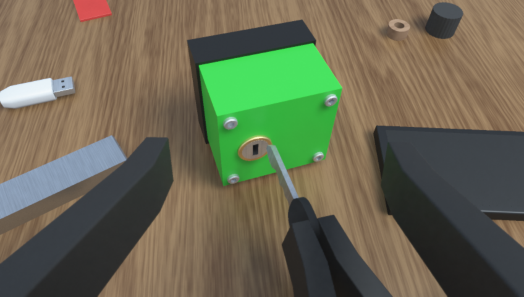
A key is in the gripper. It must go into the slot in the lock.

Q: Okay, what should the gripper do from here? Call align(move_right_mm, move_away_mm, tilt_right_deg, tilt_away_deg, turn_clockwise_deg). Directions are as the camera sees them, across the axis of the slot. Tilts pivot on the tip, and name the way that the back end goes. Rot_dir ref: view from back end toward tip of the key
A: align(-6.7, 4.2, 0, -1, -9)

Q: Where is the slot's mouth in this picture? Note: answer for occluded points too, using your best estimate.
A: x=255, y=149

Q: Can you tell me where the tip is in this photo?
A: x=269, y=146

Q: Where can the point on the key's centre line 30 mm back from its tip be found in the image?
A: x=291, y=198

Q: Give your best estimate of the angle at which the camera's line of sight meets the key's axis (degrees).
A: 55.1°

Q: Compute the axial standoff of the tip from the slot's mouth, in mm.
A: 5 mm

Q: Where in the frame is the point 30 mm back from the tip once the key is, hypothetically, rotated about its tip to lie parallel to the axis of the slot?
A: x=292, y=198

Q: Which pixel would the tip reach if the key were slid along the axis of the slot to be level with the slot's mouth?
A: x=266, y=139

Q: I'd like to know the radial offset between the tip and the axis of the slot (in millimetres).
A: 8 mm
